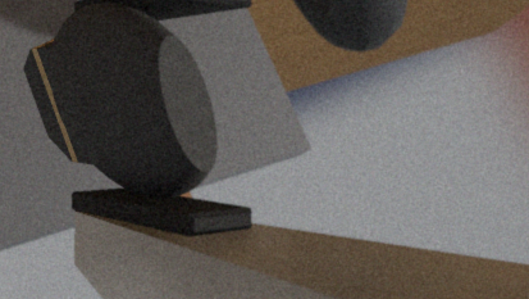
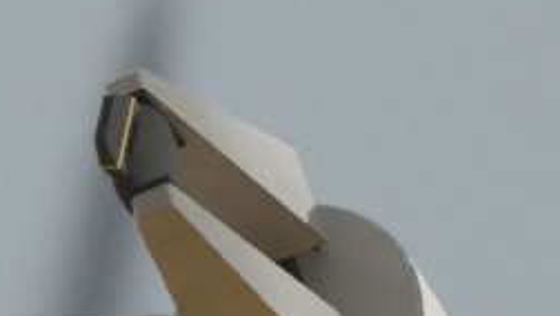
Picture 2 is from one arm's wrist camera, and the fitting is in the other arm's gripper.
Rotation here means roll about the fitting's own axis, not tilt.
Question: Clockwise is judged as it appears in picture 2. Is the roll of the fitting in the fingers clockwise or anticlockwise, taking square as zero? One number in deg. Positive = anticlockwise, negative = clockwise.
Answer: -24

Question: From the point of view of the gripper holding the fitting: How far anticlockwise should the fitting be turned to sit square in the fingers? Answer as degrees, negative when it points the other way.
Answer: -24

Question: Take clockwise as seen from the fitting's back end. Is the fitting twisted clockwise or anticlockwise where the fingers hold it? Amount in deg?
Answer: 24° anticlockwise

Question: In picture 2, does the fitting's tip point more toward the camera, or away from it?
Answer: toward

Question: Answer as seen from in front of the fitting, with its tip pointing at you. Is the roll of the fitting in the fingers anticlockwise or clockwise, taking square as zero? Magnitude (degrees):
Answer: 24° clockwise
